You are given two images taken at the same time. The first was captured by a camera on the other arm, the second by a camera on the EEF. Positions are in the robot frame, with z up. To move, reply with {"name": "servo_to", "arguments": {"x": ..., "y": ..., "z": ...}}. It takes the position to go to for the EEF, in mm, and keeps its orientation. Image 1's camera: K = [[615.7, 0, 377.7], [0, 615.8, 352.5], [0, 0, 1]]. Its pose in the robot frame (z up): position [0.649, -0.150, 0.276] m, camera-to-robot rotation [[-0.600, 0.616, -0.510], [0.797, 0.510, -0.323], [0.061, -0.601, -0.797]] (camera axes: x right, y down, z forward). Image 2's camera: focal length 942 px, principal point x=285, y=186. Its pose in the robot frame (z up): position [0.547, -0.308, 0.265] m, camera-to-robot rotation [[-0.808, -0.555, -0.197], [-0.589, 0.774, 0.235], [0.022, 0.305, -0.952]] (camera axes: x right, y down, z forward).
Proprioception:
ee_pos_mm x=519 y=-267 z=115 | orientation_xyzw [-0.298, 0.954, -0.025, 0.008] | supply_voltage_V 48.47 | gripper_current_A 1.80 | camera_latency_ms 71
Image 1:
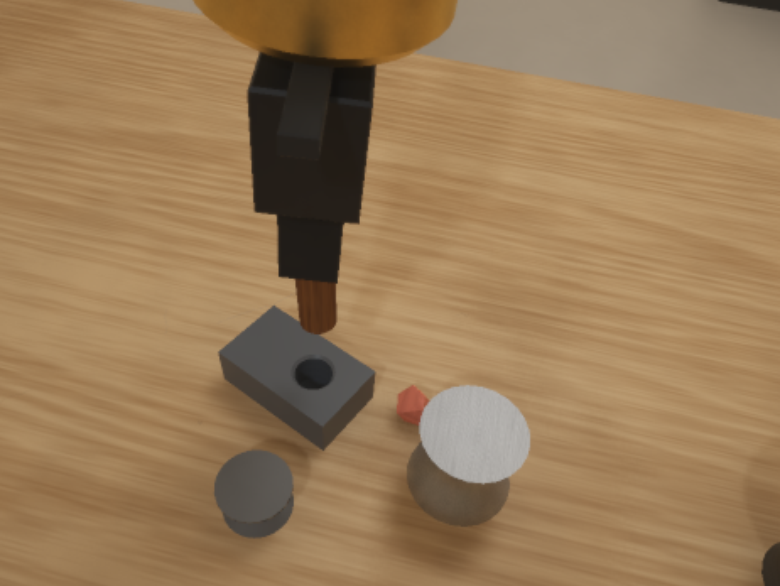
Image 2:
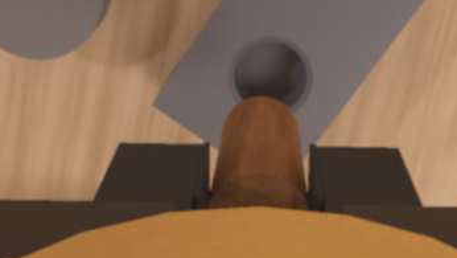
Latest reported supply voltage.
48.47 V
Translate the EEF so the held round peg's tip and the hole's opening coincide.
{"name": "servo_to", "arguments": {"x": 519, "y": -271, "z": 71}}
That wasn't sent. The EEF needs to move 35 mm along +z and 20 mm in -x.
{"name": "servo_to", "arguments": {"x": 499, "y": -267, "z": 150}}
